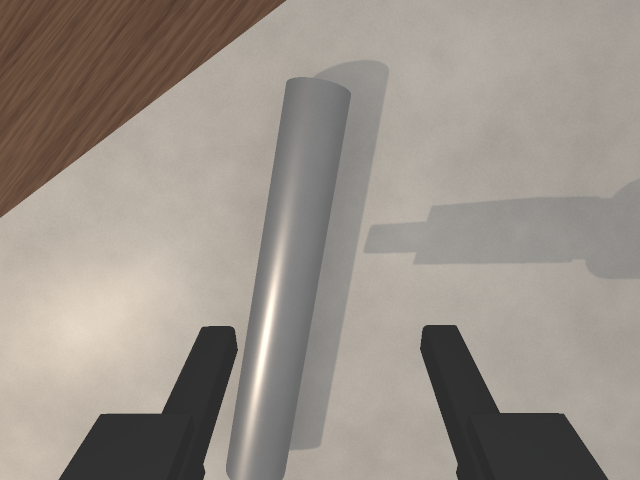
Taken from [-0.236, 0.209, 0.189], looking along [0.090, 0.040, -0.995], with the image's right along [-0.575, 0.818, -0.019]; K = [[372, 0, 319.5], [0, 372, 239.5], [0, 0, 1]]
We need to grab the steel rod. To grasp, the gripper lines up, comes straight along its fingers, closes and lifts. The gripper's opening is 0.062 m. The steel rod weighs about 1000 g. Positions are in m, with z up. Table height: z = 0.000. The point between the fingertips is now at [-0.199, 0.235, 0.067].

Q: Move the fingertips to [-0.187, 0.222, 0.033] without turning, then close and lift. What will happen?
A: The fingers miss it, and close on air.
